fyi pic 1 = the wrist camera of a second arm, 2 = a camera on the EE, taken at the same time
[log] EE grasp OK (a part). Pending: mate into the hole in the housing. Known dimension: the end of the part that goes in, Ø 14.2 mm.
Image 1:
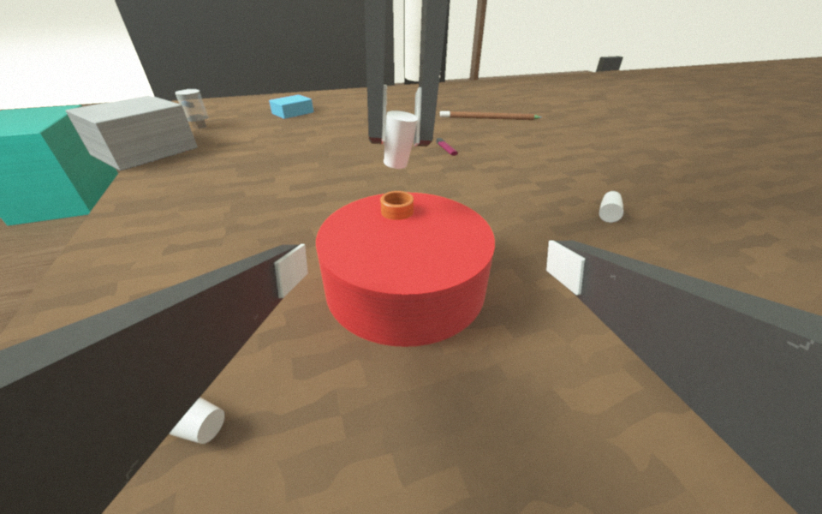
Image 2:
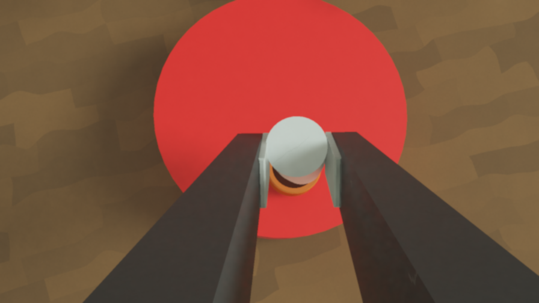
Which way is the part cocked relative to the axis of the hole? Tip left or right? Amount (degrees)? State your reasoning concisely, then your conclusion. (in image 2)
Tip at (301, 164)
20 mm back along its center line: (297, 150)
If it were straight, that would be at (309, 150)
The difference has a component of 12.3 px left
At about 3.96 px/mm, that's 12.3 / 3.96 = 3.1 mm
Its tail end leans asin(3.1 / 20) = 9° that way, so its tip points right
Answer: Right, 9°

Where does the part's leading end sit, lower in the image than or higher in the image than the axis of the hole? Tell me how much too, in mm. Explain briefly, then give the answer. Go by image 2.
Tip at (301, 164), hole at (294, 166)
Gap along the axis ≈ 19.0 mm
Pushed straight in, it lands at (295, 173)
Its miss has a component of 7.4 px down in the image
Scale that way ≈ 2.98 px/mm
Offset = 7.4 / 2.98 = 2.5 mm
Answer: Lower, 2.5 mm
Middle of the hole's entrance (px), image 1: (397, 198)
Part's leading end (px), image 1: (395, 163)
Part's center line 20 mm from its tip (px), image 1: (401, 125)
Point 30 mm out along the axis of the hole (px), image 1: (396, 144)
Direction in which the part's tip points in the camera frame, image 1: [-0.16, 0.79, 0.60]
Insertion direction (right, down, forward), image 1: [-0.01, 0.80, 0.61]
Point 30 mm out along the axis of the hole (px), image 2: (303, 148)
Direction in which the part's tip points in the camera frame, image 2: [0.11, 0.20, 0.97]
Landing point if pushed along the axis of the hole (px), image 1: (396, 196)

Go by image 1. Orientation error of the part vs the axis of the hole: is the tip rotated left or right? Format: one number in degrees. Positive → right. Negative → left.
-9
